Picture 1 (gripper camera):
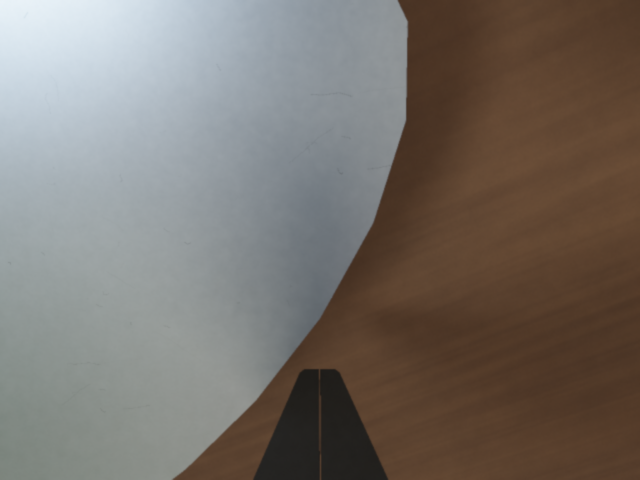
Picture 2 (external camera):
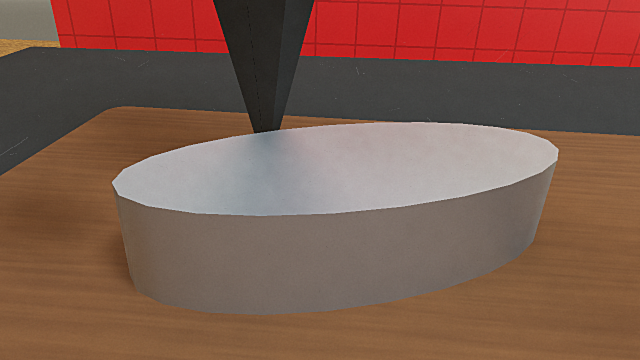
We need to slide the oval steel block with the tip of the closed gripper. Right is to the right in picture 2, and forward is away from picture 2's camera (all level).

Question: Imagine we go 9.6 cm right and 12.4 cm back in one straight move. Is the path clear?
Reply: No
